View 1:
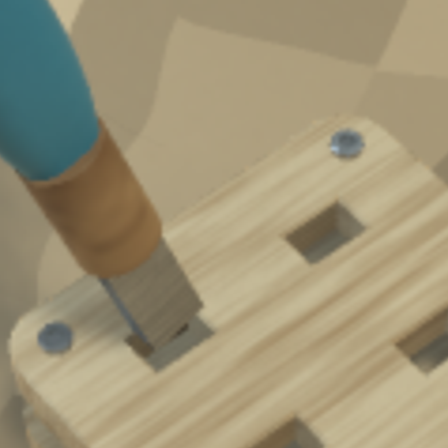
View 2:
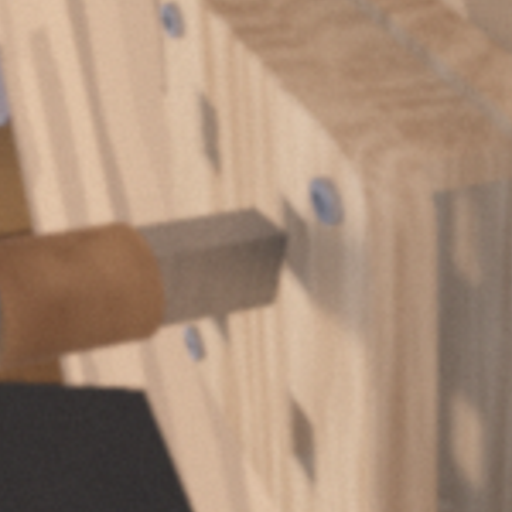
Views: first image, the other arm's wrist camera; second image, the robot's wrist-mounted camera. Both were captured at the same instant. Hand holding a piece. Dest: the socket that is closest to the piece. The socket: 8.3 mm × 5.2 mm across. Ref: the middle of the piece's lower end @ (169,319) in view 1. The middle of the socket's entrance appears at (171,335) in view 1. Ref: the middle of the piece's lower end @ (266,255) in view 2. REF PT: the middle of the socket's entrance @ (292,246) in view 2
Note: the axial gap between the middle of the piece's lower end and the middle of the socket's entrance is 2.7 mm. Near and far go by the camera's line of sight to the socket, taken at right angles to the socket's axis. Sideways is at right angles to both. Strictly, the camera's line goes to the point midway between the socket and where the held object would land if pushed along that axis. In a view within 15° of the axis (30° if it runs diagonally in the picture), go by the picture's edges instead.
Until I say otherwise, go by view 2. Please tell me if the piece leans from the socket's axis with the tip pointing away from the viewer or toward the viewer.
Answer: away

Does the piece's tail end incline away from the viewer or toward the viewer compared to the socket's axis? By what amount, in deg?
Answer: toward, 19 deg

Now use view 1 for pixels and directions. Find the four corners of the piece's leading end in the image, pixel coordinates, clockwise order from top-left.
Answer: (133,332), (183,288), (205,307), (155,352)

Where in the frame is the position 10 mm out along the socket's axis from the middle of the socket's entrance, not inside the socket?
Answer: (167,284)

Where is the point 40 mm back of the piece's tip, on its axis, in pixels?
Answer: (15,78)

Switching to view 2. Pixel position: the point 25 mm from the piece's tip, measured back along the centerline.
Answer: (27,298)

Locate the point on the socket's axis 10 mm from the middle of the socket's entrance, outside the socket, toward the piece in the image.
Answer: (186,266)

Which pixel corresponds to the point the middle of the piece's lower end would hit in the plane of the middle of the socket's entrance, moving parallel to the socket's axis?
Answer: (294,249)

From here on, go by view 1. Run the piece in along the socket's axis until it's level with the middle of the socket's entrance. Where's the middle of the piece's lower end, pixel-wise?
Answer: (170,333)
